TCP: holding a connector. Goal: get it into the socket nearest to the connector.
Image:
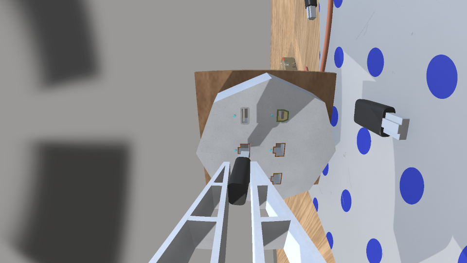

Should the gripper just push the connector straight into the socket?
No. Swing the connector's tail end 7 deg right and 2 deg farther from the camera, pivoting on its leading end. Shift the connector 1.4 mm closer to the camera. Then push it straight in.
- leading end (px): [245, 157]
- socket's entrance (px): [245, 150]
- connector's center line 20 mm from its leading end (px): [242, 170]
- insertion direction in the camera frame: [0.04, -0.41, 0.91]
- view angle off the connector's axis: 30 deg
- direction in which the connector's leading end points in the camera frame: [0.17, -0.38, 0.91]
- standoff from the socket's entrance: 8.6 mm
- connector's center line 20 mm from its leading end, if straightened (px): [245, 171]
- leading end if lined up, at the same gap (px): [245, 155]
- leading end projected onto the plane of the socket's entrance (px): [245, 152]
